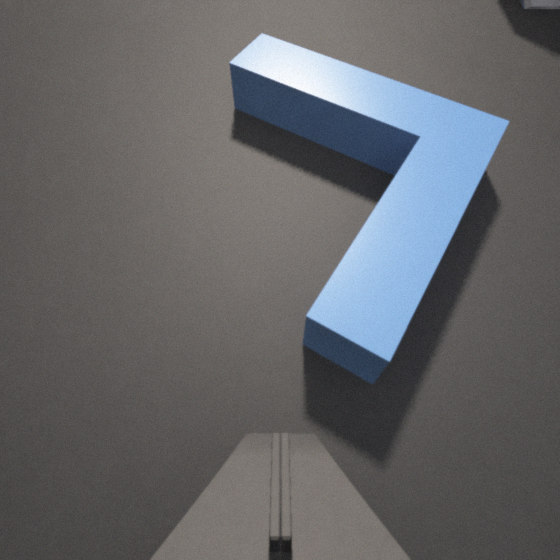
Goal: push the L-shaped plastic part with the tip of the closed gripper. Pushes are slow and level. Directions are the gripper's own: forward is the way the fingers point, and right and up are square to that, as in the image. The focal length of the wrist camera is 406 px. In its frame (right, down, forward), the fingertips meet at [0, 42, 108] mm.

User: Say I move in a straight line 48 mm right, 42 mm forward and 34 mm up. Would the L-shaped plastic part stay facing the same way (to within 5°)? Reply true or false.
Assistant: false
